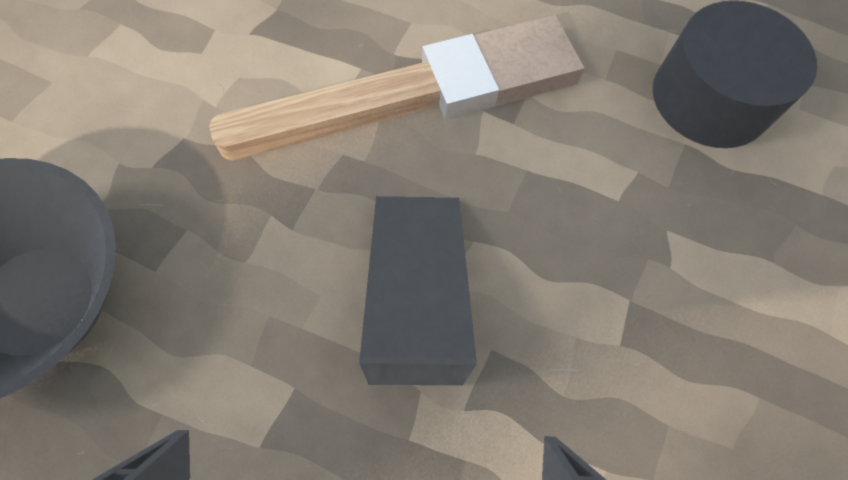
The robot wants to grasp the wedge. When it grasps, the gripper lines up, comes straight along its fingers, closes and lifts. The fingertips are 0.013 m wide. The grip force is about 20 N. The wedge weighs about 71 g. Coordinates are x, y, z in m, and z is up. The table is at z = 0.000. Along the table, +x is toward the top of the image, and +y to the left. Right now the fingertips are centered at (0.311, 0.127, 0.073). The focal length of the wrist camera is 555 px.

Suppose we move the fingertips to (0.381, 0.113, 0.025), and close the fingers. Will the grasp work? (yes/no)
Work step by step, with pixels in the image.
Open fingertips: (301, 263) and (536, 269)
Their height above the table: 0.025 m
Way in: clear.
The fingers overlap it by 0.011 m from their tips.
Width at the pads: 0.036 m
Once gripped, the pads press on it head-on.
Weight: about 71 g
Center of mass: (417, 303)
The pads can hold that.
Answer: yes

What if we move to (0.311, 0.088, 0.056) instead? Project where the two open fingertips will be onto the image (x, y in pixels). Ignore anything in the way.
(352, 455) and (665, 461)

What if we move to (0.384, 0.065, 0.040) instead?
(428, 242) and (674, 249)
